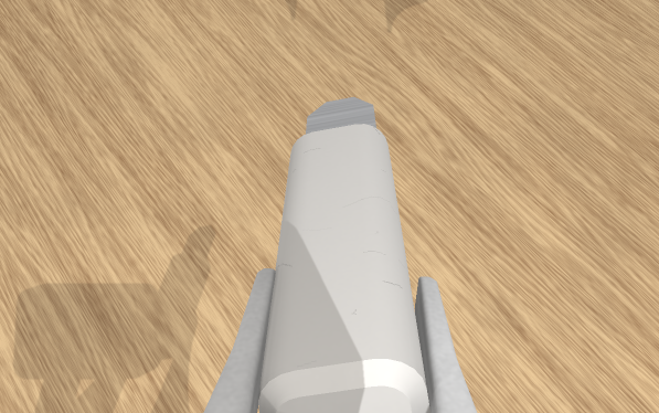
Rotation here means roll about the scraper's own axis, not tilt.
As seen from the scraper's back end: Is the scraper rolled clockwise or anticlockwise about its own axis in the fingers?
anticlockwise
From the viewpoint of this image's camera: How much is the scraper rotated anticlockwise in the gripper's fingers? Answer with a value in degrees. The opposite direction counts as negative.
13.4
